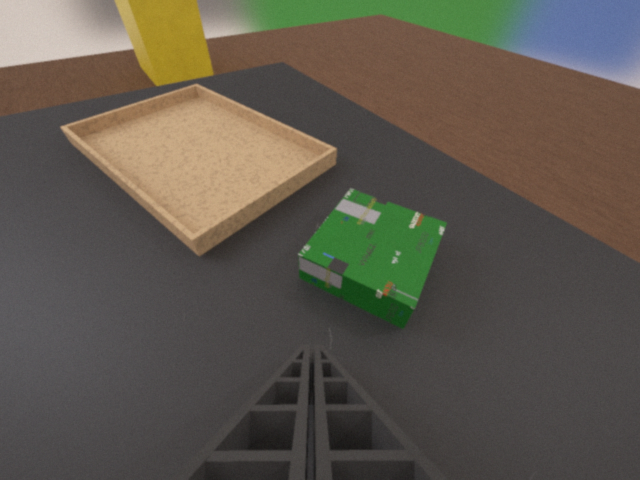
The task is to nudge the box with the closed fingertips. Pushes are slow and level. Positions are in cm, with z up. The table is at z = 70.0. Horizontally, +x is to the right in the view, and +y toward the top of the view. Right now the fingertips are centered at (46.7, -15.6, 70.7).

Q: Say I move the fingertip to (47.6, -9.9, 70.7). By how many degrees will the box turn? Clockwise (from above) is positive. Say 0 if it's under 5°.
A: 18
